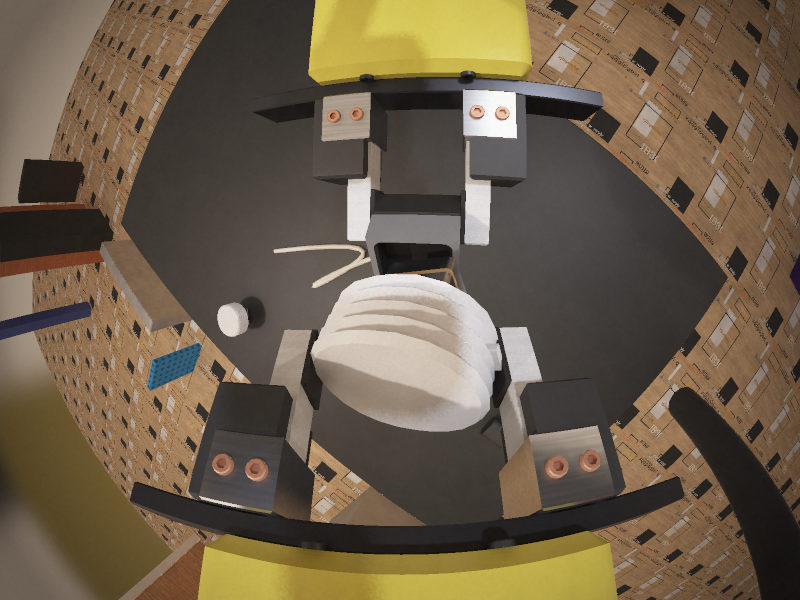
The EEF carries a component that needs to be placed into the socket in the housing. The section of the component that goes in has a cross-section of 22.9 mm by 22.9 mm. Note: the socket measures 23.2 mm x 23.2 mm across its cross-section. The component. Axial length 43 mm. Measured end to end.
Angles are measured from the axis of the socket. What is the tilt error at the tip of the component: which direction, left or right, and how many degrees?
Right, 8°
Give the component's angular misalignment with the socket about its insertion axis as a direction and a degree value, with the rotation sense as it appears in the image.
anticlockwise 18 deg
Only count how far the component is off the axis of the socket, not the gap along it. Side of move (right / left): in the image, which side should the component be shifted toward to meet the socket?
Left
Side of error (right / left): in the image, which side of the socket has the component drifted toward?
Right
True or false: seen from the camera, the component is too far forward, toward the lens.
False
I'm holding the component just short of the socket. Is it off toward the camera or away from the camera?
It's off away from the camera.
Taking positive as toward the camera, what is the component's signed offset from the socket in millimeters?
-3 mm
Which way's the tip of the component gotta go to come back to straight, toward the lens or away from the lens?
Toward
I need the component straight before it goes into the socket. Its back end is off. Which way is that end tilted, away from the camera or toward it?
Toward the camera.
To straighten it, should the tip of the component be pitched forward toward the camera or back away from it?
The tip should be pitched forward toward the camera.
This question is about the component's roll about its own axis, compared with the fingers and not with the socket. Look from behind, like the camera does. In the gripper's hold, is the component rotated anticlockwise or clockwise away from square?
It's rotated anticlockwise by 21 degrees.
